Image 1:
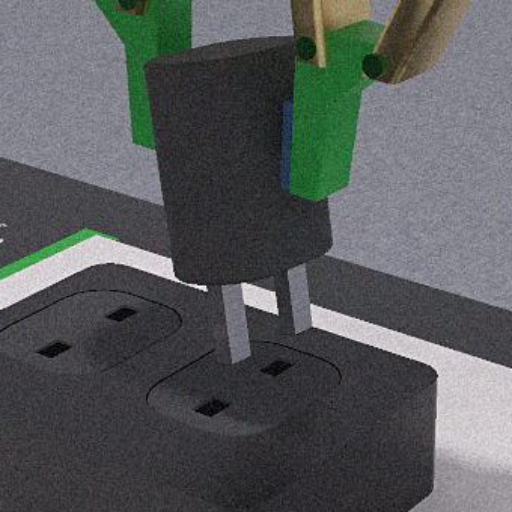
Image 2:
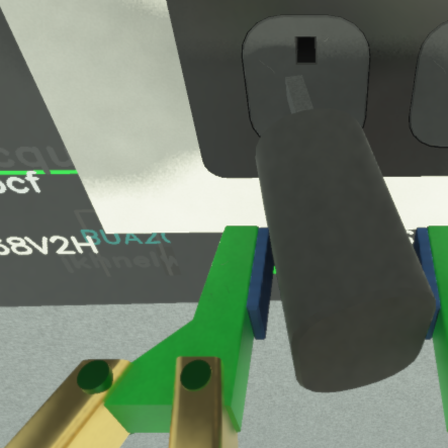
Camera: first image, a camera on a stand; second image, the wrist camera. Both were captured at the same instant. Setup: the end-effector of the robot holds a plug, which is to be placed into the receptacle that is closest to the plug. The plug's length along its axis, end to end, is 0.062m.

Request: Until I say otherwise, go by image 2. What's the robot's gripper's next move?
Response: Swing the plug's rear end 13° to the left and 5° toward the viewer, pivoting on its leading end. Move the plug 2 mm to the right and 4 mm toward the viewer. Then push it straight in.

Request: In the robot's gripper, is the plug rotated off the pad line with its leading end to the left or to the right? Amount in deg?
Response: Left, 14°
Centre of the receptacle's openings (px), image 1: [245, 386]
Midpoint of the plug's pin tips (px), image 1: [266, 346]
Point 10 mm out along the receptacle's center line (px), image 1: [244, 344]
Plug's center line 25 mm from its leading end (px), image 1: [251, 230]
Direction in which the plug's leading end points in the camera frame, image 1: [0.10, 0.94, 0.33]
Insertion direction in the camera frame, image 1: [-0.03, 0.86, 0.51]
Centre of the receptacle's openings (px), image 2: [307, 89]
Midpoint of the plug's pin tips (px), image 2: [296, 120]
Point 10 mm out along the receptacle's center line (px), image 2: [306, 110]
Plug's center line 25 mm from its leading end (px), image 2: [317, 192]
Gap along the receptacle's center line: 9 mm
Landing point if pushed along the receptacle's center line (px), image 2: [297, 102]
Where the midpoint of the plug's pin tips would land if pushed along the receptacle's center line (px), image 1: [267, 382]
